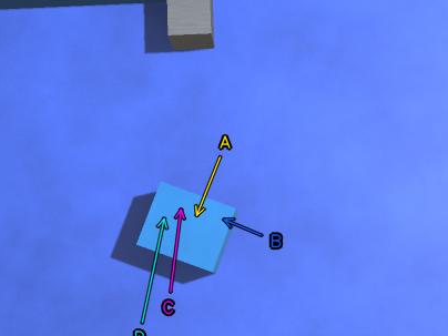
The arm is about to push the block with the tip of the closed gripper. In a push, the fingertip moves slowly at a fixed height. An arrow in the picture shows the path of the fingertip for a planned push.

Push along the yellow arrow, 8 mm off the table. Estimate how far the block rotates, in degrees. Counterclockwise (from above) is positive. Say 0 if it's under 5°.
0
